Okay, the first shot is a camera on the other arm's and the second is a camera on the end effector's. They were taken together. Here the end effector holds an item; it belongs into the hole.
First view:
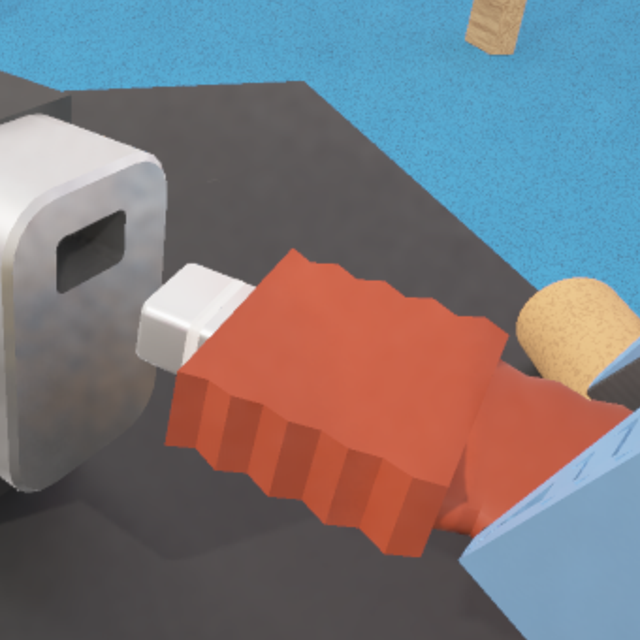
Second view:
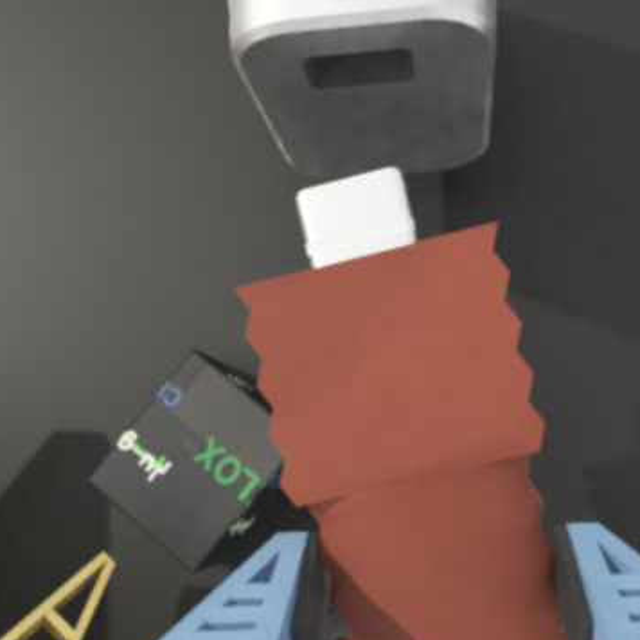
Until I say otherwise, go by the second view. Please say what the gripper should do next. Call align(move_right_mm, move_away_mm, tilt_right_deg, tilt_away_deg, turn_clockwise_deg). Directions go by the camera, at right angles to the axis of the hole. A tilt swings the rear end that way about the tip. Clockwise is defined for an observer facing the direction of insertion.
align(2.3, -2.3, -11, -3, -2)

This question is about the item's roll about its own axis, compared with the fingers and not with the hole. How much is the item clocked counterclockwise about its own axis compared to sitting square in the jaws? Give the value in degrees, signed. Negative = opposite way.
0
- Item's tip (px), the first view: (163, 308)
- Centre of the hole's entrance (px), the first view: (91, 251)
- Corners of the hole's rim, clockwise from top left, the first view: (55, 240), (126, 206), (124, 260), (56, 297)
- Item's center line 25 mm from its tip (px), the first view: (314, 371)
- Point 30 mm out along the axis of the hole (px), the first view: (237, 321)
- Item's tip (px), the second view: (349, 187)
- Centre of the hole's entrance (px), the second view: (359, 69)
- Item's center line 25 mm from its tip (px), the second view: (385, 341)
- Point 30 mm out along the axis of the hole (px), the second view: (366, 258)
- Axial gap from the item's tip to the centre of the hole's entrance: 18 mm
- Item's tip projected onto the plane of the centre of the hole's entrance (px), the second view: (345, 77)
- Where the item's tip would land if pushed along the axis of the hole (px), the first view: (81, 267)

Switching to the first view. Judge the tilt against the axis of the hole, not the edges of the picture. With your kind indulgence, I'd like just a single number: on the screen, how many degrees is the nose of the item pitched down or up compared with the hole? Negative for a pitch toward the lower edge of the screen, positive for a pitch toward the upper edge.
-3°

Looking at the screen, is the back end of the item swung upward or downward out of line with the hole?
upward

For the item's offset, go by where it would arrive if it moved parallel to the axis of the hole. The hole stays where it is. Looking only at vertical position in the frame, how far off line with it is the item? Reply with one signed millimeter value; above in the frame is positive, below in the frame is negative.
-3 mm

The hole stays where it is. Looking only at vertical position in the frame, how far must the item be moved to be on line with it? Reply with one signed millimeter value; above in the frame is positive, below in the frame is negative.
+3 mm
